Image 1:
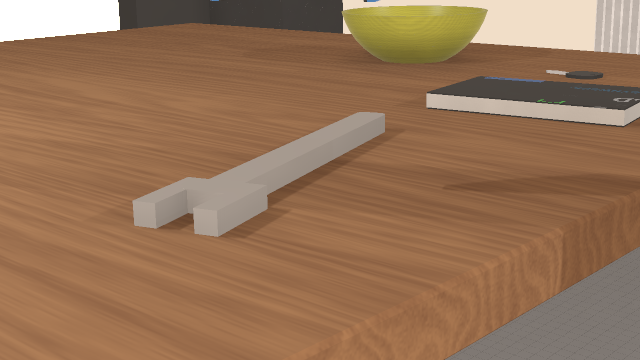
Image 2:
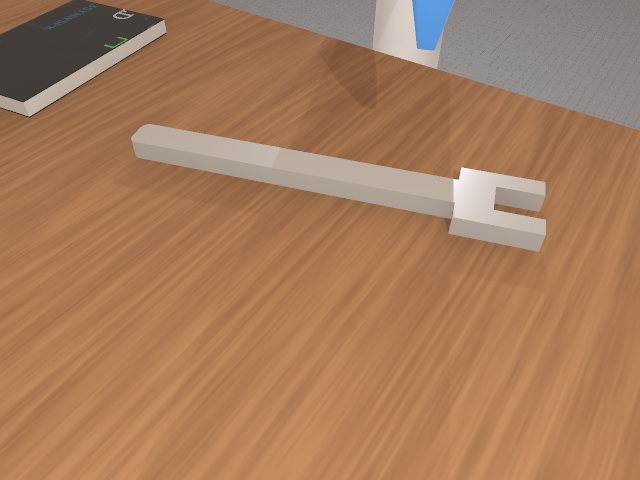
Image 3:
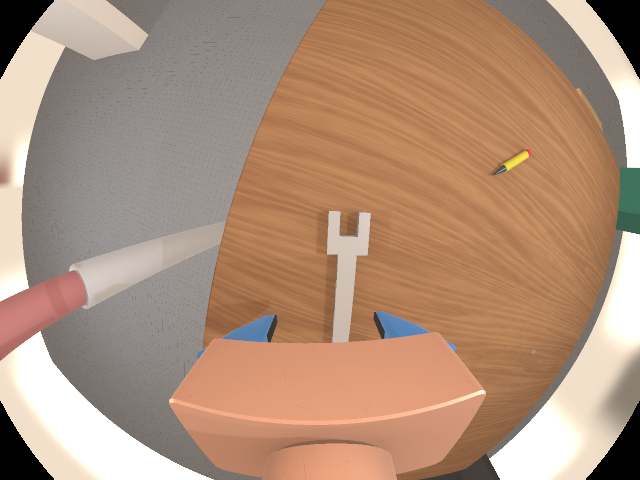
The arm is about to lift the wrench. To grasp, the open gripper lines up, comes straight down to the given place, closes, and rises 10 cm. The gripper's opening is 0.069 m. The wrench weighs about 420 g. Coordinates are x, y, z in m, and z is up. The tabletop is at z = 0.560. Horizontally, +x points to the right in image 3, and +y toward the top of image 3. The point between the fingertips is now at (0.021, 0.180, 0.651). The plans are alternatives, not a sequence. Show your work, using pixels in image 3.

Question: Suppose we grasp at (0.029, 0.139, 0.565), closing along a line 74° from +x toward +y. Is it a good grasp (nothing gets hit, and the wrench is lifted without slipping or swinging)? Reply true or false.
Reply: Open fingertips: (322, 336) and (340, 285)
Their height above the table: 0.005 m
Way in: a finger hits the wrench at (343, 287).
Answer: false

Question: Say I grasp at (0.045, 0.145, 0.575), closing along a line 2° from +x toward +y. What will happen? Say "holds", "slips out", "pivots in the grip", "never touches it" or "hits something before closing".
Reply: Open fingertips: (314, 312) and (377, 308)
Their height above the table: 0.015 m
Way in: clear.
Between the pads: nothing. They close 0.004 m short of it.
Answer: never touches it

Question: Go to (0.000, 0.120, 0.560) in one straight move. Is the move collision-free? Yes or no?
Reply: Path of the gripper's tip: (325, 318) to (306, 323)
Height above the table: 0.091 m to 0.000 m
After 0.098 m, a finger hits the wrench at (338, 325).
Answer: No
